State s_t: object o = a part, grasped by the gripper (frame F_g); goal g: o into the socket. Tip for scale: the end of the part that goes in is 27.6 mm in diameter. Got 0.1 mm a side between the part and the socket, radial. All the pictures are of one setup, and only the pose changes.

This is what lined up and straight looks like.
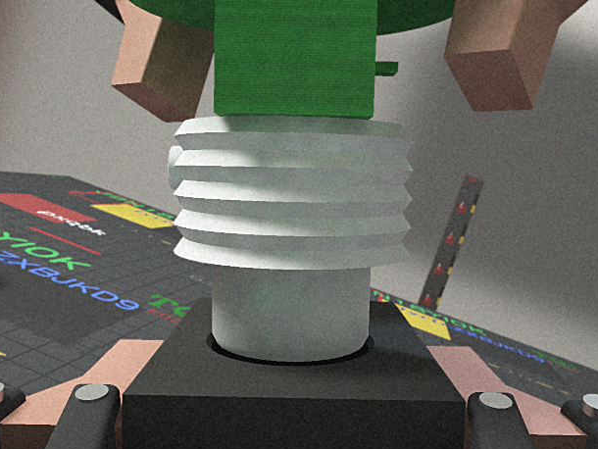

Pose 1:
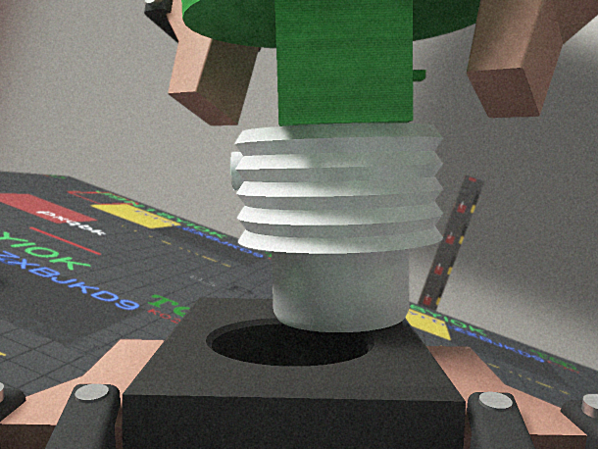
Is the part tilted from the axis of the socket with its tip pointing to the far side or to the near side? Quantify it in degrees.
0.9° to the far side
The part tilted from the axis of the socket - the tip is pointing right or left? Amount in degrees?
2.8° right
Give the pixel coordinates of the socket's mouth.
(290, 338)
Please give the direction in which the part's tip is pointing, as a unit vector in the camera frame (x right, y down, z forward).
[0.03, 0.99, 0.12]

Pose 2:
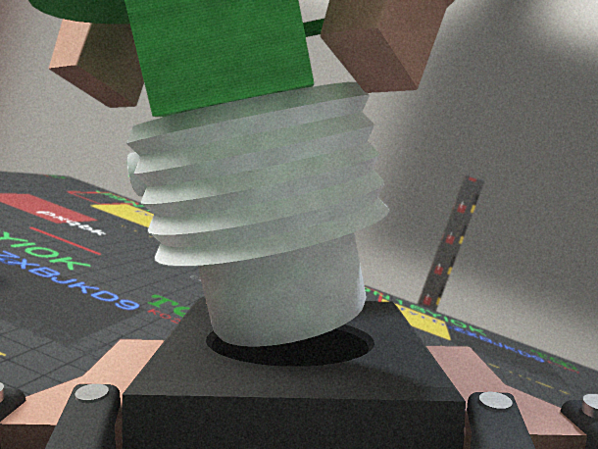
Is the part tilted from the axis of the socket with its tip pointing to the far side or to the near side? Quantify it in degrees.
4.3° to the far side
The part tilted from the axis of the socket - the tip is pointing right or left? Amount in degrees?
12.6° right
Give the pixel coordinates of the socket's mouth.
(290, 338)
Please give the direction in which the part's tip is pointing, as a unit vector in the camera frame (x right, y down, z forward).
[0.19, 0.96, 0.18]

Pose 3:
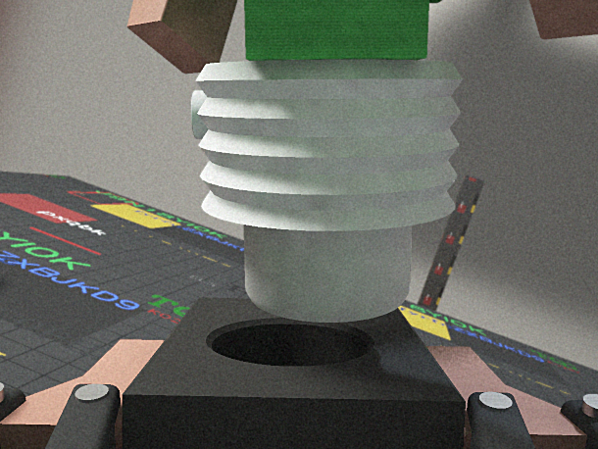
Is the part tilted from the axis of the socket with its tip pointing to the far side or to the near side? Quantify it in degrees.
8.0° to the far side
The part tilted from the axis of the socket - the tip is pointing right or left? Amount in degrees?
1.4° right
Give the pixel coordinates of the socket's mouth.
(290, 338)
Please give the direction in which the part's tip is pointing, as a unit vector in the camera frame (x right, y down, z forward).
[0.01, 0.97, 0.24]
